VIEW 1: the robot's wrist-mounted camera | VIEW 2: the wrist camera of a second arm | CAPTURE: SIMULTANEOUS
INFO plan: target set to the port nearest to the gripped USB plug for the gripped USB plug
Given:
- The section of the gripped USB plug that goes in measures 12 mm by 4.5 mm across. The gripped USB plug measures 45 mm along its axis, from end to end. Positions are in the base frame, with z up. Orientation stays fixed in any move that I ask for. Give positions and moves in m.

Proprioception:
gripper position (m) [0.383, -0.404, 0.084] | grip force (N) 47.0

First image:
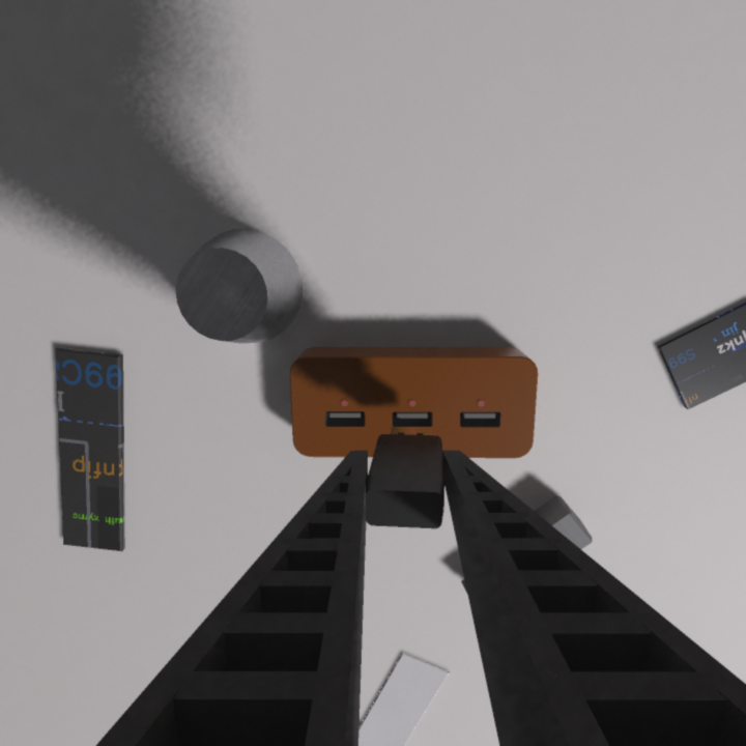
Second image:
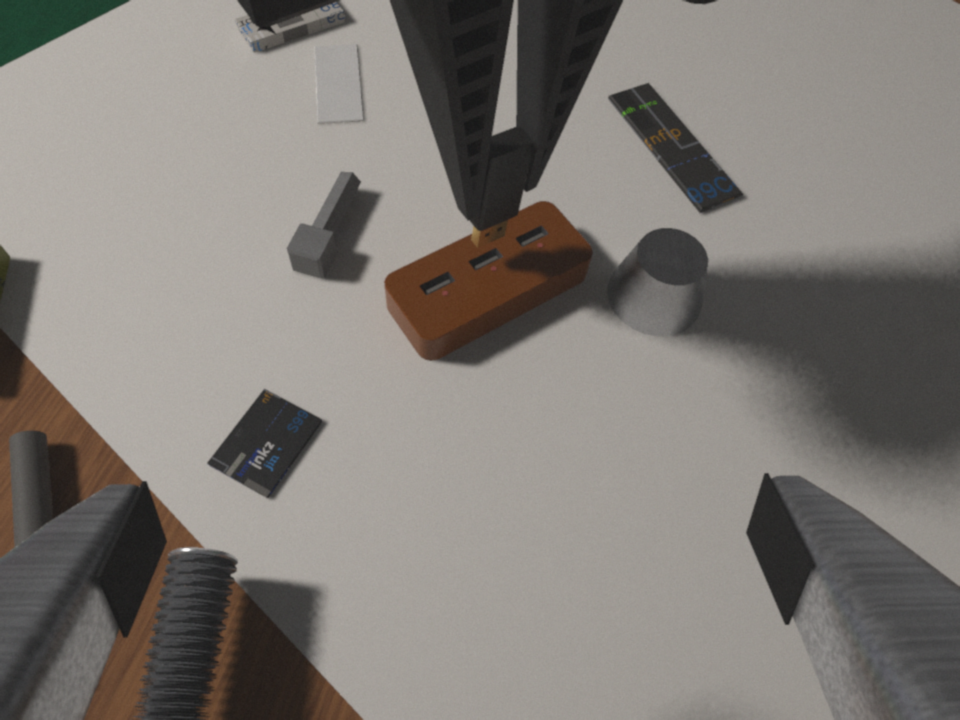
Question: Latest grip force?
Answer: 47.0 N
